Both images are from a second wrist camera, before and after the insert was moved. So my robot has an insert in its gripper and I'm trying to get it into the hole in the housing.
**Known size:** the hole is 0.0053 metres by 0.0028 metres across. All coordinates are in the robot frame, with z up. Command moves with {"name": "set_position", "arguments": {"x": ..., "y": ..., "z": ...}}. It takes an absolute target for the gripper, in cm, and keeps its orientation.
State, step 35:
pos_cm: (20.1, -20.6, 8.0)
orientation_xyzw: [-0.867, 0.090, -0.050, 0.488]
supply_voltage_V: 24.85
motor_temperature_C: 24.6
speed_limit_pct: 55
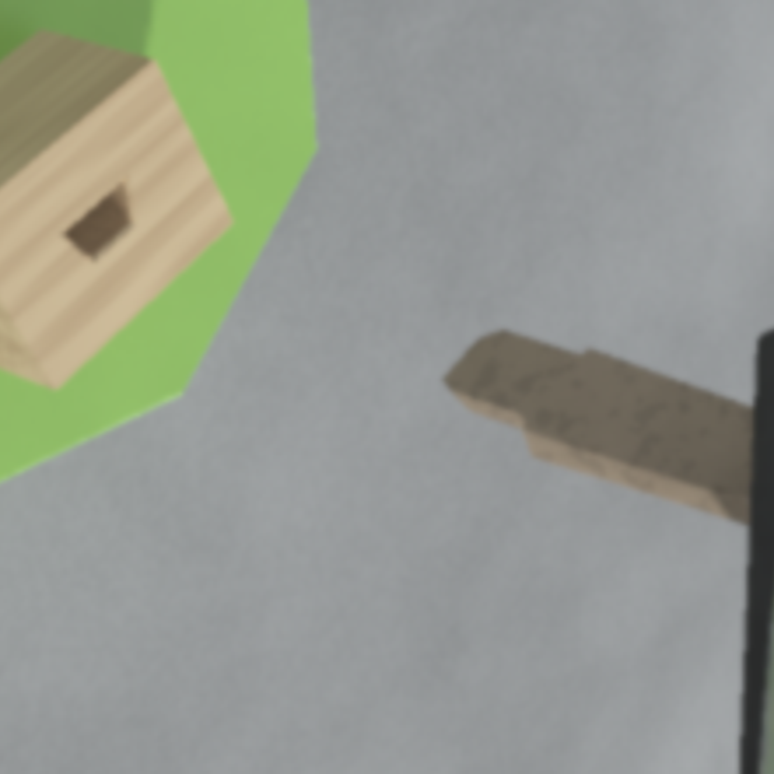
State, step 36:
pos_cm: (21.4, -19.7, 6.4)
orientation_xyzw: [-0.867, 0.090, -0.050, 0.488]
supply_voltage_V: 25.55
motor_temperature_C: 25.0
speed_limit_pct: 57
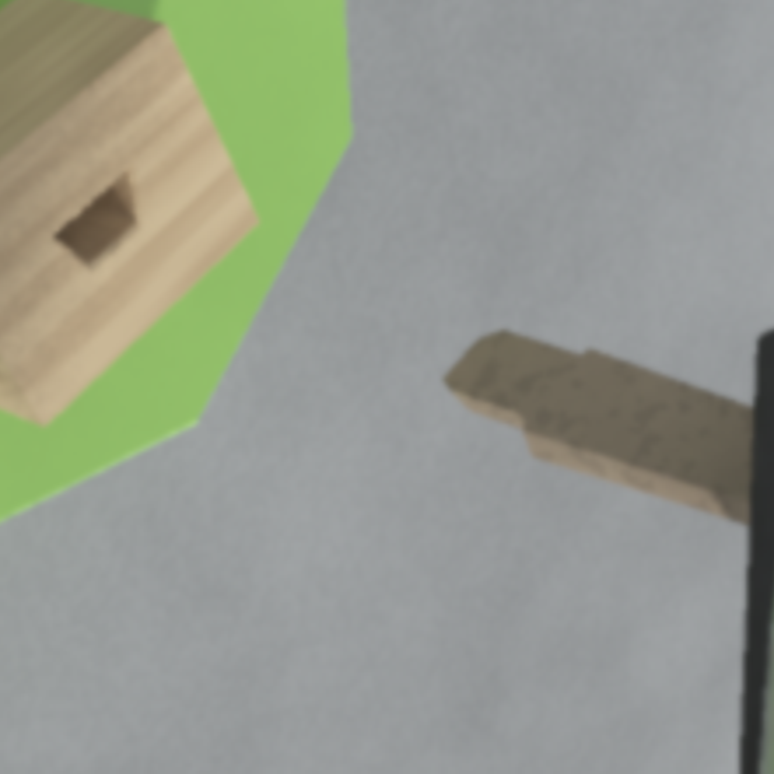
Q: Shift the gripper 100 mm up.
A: {"name": "set_position", "arguments": {"x": 21.4, "y": -19.7, "z": 16.4}}

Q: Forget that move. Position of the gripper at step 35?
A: (20.1, -20.6, 8.0)
